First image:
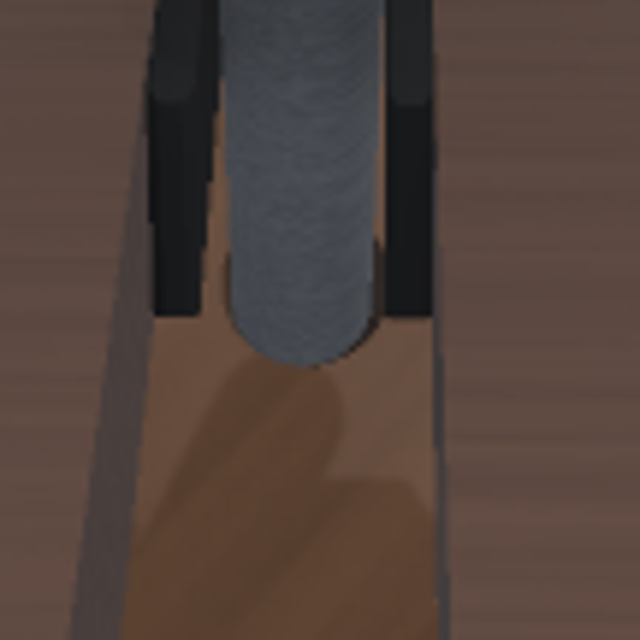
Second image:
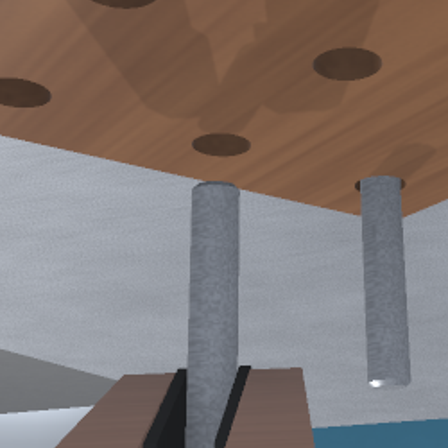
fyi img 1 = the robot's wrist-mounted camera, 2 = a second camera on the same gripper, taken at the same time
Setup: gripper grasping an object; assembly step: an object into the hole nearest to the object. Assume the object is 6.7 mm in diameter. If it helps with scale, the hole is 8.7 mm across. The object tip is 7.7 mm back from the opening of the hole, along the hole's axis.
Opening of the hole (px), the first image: [305, 283]
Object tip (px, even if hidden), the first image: [301, 307]
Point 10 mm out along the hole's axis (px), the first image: [301, 221]
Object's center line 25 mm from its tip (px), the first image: [301, 62]
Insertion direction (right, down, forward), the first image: [0.03, 0.48, 0.88]
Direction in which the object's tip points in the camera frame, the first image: [0.00, 0.59, 0.81]
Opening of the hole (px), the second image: [221, 145]
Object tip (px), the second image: [215, 185]
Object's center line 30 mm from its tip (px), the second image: [211, 405]
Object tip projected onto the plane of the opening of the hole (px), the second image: [217, 135]
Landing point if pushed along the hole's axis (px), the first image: [304, 351]
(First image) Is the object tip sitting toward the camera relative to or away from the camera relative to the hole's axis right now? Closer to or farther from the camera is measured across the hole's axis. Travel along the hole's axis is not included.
Toward
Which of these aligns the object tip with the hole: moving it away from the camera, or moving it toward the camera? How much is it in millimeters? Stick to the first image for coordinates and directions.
Away, 4 mm
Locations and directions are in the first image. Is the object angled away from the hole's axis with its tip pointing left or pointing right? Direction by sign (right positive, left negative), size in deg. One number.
-2
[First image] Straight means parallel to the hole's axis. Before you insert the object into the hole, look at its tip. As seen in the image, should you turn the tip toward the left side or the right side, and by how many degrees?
The right side, 2 degrees
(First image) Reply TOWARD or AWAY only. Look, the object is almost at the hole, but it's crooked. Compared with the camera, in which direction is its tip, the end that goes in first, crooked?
TOWARD
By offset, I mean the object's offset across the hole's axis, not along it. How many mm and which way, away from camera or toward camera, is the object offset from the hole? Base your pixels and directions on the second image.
3 mm toward the camera.
